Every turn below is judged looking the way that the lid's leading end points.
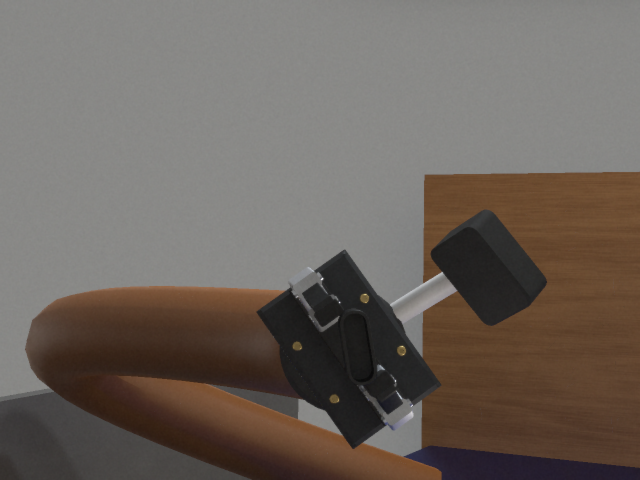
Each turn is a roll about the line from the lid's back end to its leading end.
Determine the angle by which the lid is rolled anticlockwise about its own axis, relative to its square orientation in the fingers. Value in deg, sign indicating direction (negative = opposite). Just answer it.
+26
